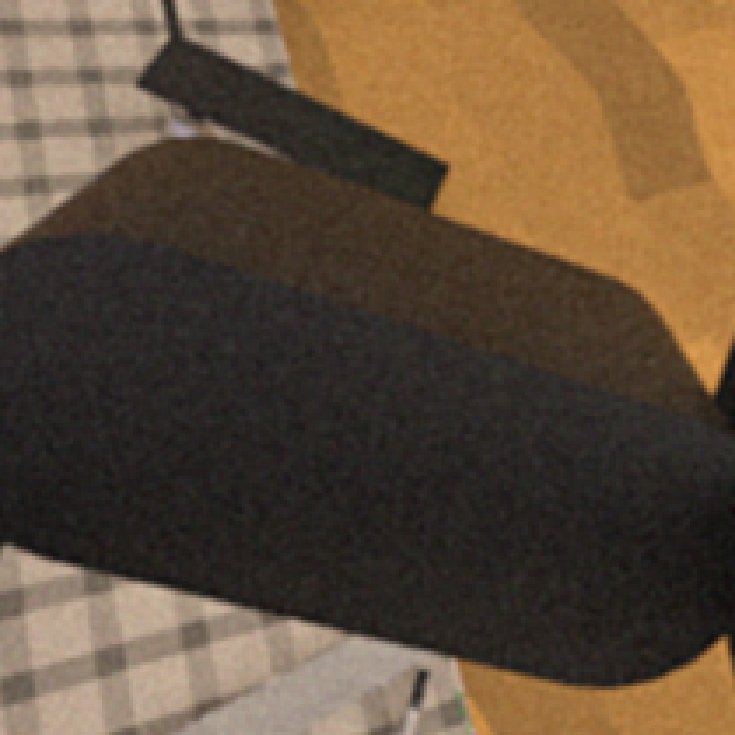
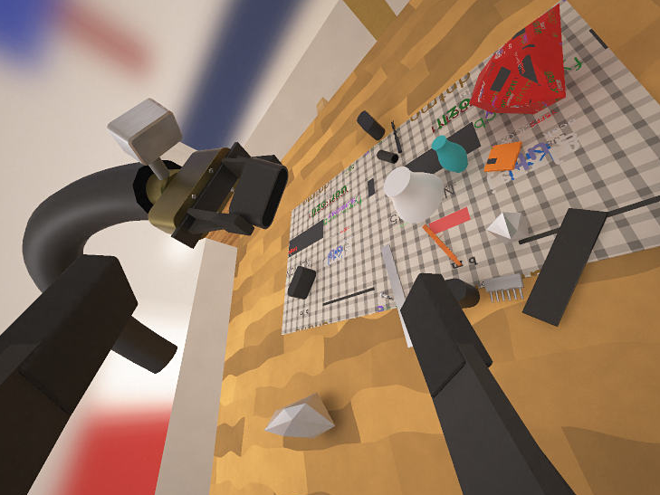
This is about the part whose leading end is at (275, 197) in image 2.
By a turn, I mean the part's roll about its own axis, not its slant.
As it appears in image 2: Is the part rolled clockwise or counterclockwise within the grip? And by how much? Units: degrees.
Counterclockwise, 17°
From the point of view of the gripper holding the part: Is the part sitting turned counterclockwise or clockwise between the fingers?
Clockwise
